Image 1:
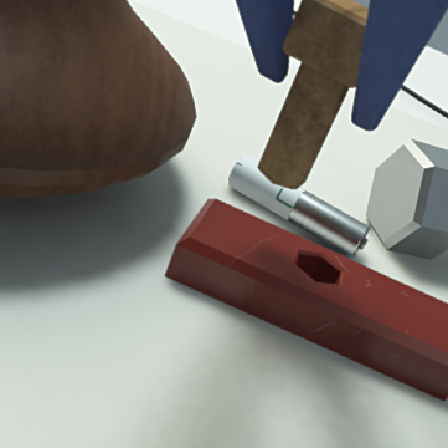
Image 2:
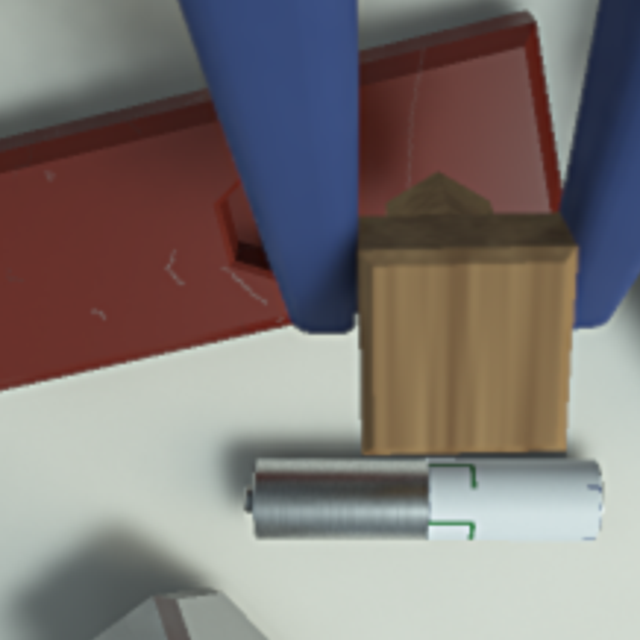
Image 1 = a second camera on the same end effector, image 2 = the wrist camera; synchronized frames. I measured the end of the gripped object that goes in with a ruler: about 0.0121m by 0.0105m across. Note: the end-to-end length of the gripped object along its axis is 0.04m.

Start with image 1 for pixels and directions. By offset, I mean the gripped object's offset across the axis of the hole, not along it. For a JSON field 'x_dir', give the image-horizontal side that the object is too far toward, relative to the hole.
left
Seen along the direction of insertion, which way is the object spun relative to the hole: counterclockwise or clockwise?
It's spun clockwise.
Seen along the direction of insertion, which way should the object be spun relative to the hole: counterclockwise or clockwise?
It should be spun counterclockwise.
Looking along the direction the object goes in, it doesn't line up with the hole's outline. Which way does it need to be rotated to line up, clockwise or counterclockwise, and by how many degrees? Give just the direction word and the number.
counterclockwise 12
